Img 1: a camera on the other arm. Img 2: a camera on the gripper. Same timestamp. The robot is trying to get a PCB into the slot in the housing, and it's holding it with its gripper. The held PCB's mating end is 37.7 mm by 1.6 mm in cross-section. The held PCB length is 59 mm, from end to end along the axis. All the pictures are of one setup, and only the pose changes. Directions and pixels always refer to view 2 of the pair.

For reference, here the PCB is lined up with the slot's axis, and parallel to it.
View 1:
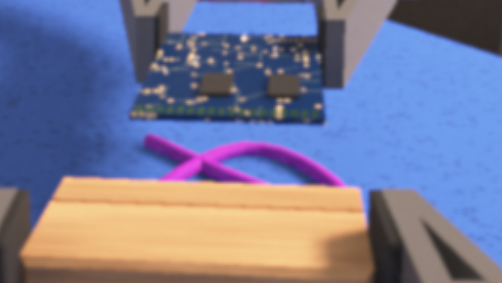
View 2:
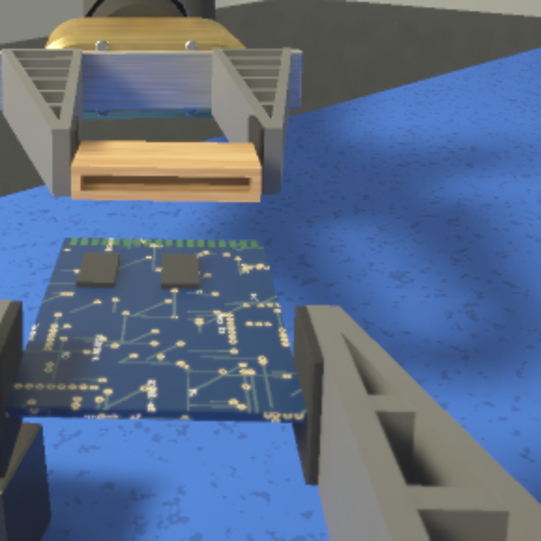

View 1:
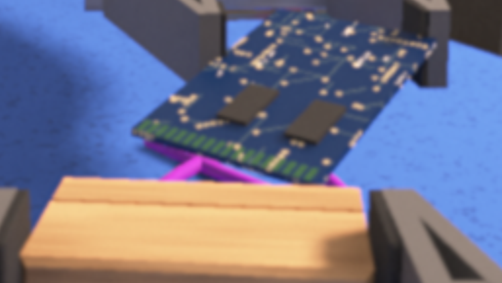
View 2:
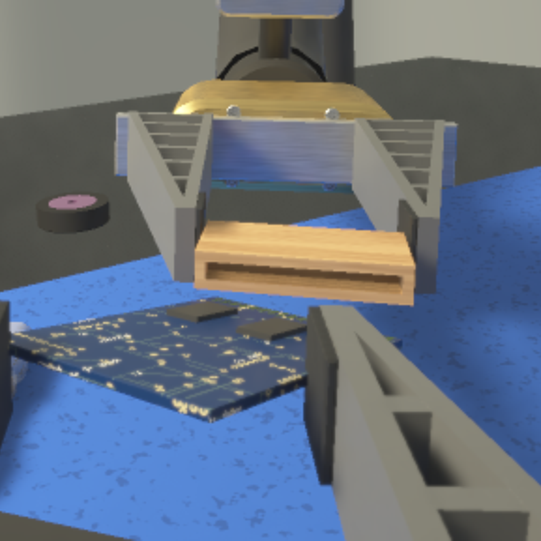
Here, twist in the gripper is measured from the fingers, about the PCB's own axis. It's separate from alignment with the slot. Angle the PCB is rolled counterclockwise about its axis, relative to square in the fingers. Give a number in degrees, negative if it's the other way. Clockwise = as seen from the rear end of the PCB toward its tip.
-6

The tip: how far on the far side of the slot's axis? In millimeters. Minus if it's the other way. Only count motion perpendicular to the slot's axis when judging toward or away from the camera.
0.9

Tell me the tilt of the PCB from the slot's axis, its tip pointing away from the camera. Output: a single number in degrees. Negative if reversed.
12
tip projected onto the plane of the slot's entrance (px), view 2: (303, 281)

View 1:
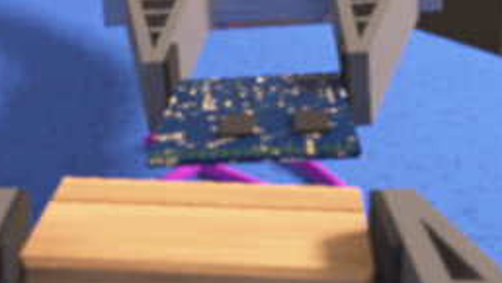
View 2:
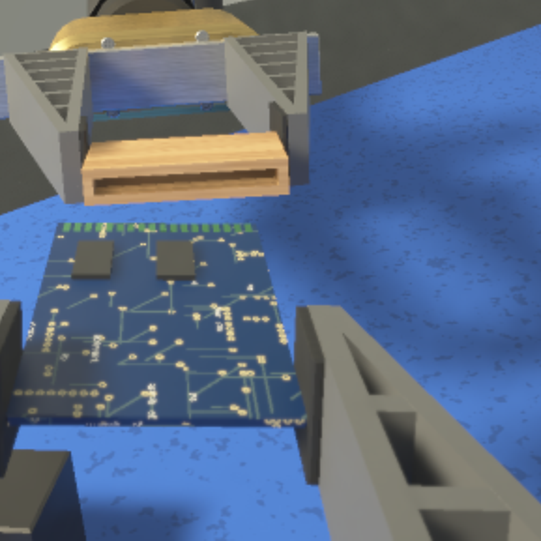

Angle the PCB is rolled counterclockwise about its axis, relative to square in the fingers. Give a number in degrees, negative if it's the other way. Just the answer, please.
0

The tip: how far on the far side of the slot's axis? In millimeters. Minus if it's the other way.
2.1

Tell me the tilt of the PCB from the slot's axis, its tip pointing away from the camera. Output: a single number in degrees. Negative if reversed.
-4
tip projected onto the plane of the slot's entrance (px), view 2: (159, 190)

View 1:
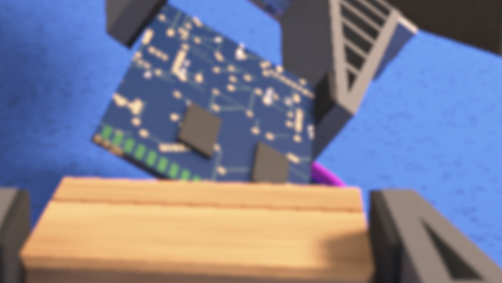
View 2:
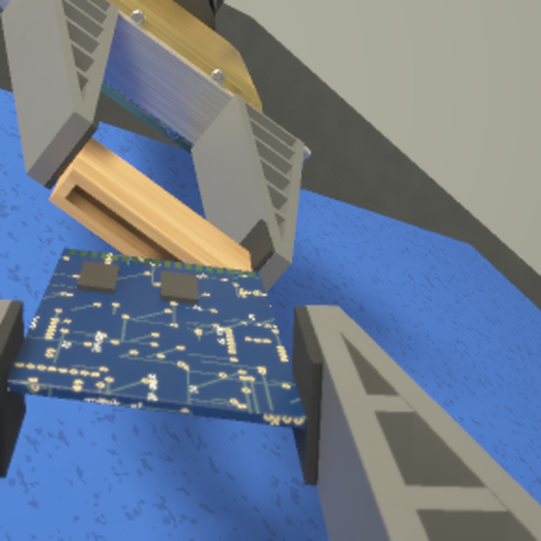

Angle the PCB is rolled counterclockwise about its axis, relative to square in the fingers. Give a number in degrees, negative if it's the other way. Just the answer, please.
-6

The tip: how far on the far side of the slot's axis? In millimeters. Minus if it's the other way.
1.0

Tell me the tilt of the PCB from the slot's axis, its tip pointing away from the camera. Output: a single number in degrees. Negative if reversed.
8
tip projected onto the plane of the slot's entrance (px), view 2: (161, 257)
